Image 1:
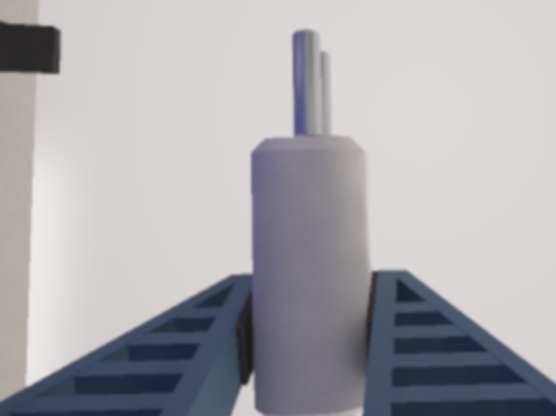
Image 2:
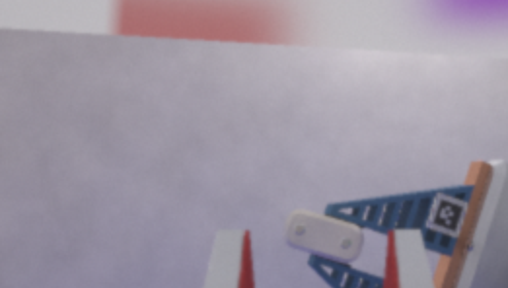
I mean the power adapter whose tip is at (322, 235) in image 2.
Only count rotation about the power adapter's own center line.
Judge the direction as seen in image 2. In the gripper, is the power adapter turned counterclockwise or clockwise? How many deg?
Counterclockwise, 2 degrees
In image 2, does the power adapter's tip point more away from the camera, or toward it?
Toward
